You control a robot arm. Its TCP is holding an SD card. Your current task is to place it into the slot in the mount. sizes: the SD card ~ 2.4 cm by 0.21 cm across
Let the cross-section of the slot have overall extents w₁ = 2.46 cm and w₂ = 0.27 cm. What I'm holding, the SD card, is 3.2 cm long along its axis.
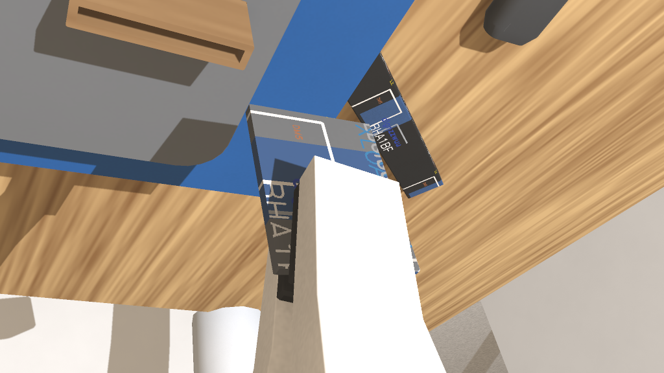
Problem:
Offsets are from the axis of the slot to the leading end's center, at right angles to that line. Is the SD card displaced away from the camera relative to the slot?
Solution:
Yes

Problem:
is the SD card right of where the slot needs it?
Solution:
yes

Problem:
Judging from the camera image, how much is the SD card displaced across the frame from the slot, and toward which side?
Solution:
21.6 mm toward the right

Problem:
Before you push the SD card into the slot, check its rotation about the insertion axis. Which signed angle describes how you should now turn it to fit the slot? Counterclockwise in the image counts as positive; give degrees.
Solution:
-2°
